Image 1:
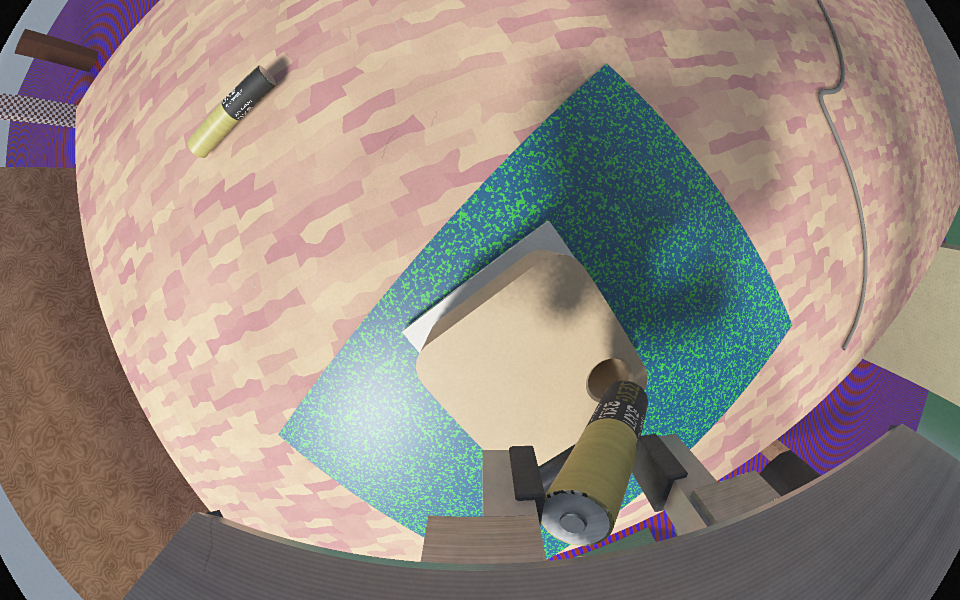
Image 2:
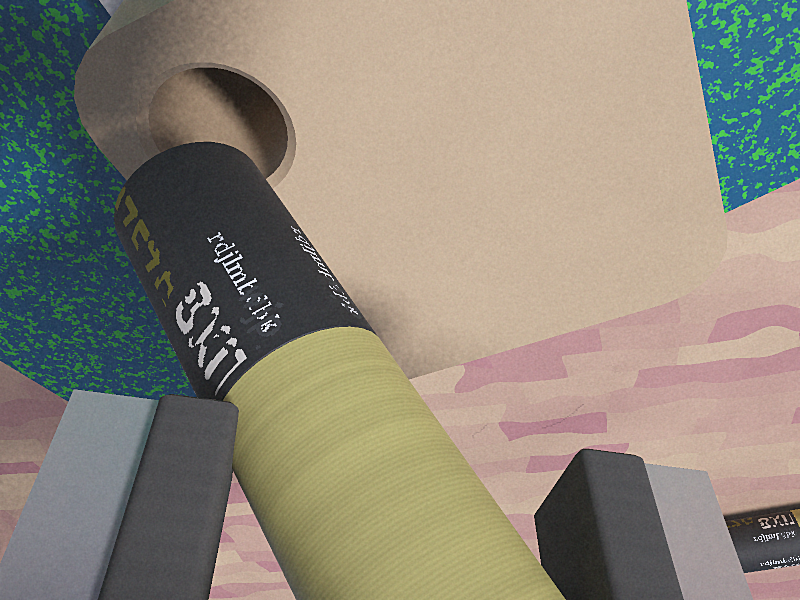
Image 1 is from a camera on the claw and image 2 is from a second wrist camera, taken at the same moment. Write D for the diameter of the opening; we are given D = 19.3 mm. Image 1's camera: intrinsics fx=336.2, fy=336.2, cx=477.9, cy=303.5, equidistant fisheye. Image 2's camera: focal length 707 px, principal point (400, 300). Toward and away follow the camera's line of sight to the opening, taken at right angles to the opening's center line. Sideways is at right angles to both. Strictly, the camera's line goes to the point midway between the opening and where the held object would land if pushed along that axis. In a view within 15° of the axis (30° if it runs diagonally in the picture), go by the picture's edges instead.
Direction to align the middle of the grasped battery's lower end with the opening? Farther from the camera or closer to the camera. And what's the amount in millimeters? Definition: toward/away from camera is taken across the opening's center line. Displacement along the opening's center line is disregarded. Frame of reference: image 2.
1.1 mm farther

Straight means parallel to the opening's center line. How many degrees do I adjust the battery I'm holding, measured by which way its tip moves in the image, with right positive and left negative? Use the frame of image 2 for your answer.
31.1°

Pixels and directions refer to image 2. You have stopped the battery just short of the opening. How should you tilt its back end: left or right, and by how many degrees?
Left, 31.1°
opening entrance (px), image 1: (609, 380)
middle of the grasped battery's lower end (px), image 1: (625, 402)
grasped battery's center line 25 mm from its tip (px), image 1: (612, 435)
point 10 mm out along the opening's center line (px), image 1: (618, 390)
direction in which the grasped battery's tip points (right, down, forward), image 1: [0.53, -0.17, 0.83]
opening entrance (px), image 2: (217, 137)
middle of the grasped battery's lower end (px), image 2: (191, 204)
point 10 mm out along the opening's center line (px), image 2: (202, 177)
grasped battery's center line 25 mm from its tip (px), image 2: (279, 352)
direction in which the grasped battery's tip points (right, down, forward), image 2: [-0.52, -0.67, 0.53]
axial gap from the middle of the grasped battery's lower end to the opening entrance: 17.4 mm
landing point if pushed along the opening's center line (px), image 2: (217, 129)
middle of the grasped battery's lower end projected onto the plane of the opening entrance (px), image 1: (609, 383)

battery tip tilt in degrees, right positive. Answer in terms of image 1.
22.6
